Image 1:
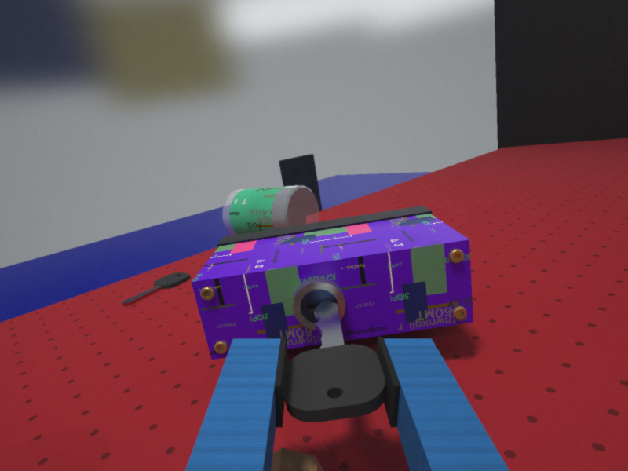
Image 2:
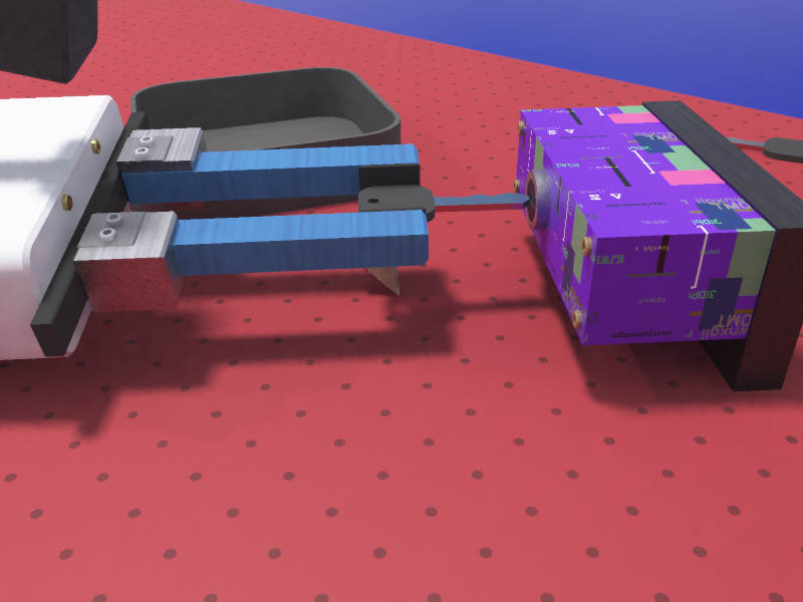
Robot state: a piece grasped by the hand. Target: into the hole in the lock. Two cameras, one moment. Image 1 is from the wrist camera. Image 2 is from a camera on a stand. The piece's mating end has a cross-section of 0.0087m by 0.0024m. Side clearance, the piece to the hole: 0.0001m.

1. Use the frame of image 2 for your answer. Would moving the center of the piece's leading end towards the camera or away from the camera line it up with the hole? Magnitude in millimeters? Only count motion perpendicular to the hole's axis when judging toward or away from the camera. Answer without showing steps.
away, 2.8 mm

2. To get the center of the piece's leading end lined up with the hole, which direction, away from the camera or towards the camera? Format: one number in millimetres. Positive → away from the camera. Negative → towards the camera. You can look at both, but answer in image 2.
2.8

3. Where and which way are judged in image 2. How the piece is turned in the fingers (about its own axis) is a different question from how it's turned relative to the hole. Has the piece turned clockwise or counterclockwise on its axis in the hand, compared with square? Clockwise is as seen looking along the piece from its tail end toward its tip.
counterclockwise

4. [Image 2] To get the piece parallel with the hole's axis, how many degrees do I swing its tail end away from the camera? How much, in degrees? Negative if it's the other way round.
1
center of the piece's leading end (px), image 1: (325, 304)
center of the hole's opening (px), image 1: (319, 306)
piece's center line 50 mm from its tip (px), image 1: (334, 389)
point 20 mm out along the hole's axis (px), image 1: (320, 333)
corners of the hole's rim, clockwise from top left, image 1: (307, 305), (330, 302), (331, 308), (308, 311)
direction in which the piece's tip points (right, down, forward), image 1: [0.00, -0.26, 0.97]
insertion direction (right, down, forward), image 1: [0.00, -0.27, 0.96]
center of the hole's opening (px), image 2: (531, 200)
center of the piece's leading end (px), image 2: (529, 200)
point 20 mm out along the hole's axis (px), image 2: (473, 202)
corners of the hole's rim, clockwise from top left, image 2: (528, 191), (534, 202), (533, 209), (528, 198)
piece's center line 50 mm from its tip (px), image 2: (383, 205)
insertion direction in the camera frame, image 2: [1.00, -0.04, 0.03]
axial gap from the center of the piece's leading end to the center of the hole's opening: 1.3 mm
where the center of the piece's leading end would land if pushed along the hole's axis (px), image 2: (532, 200)
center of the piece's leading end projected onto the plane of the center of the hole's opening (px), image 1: (325, 303)

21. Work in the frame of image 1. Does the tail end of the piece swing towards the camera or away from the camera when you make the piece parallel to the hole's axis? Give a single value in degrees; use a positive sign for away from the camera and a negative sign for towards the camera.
1

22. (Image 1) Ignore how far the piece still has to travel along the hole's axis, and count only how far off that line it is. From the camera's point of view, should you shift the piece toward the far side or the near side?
The far side

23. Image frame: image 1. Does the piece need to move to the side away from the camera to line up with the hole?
Yes
